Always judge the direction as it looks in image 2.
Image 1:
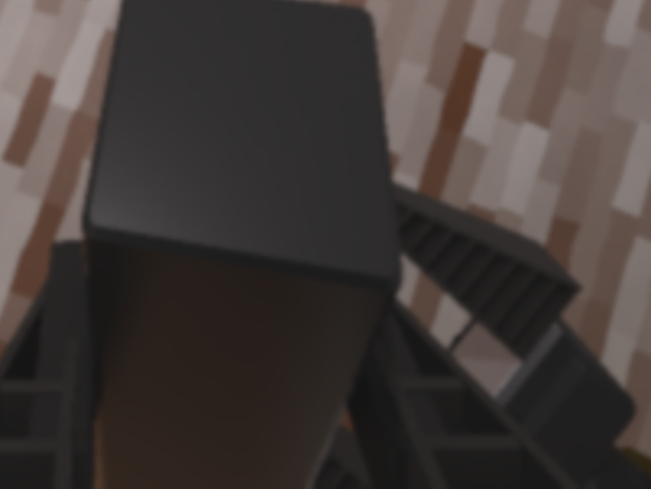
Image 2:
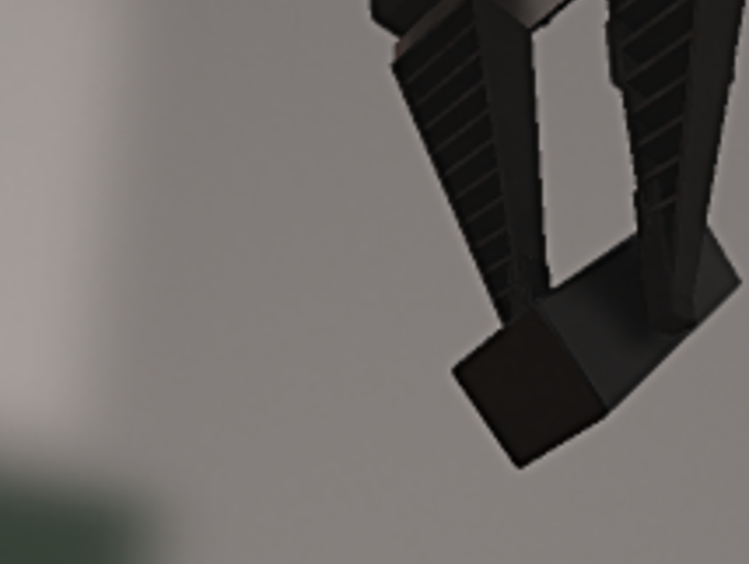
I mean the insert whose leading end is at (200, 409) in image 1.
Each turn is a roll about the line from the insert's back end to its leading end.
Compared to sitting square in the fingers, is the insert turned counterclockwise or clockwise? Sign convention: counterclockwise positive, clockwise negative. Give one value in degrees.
10
